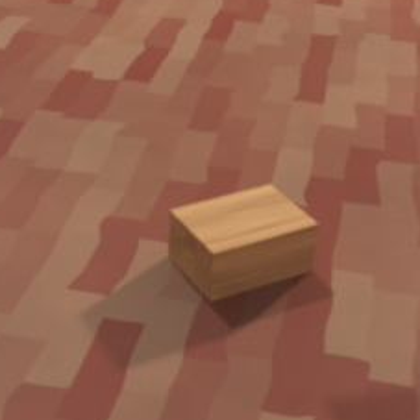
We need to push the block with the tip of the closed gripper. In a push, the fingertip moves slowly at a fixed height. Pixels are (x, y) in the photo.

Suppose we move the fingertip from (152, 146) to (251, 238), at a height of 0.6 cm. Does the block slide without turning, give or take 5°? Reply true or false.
false
